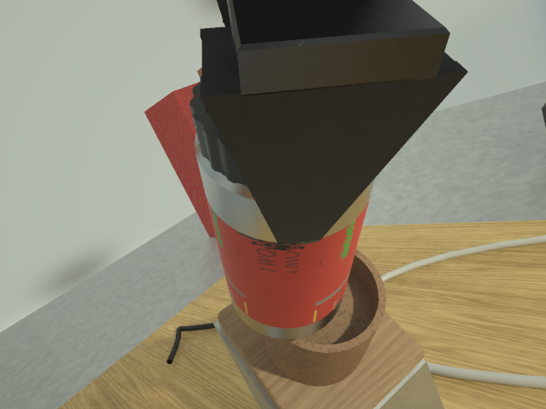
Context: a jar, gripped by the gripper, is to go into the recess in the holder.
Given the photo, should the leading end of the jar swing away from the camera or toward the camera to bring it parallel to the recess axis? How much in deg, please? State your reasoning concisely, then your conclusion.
If it were straight, the jar would be seen about 28° from end-on
It's seen about 28° from end-on
Its tail end leans 28 - 28 = 0°
Answer: 0 degrees
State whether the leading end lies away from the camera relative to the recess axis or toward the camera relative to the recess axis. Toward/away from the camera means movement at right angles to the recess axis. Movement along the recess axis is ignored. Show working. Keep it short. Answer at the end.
Leading end at (286, 284), recess at (322, 289)
Gap along the axis ≈ 8.9 mm
Pushed straight in, it lands at (286, 293)
Its miss has a component of 8.4 px toward the camera
Scale that way ≈ 1.8 px/mm
Offset = 8.4 / 1.8 = 4.7 mm
Answer: toward
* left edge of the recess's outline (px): (267, 282)
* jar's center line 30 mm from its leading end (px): (286, 250)
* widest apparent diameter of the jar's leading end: 105 px
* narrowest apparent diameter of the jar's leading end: 94 px
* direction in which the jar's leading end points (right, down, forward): [0.02, 0.65, 0.76]
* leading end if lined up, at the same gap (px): (323, 280)
